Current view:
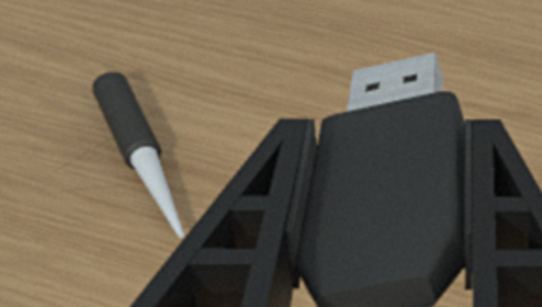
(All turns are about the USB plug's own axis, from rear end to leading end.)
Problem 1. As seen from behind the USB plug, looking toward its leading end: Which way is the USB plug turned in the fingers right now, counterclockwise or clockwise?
Counterclockwise
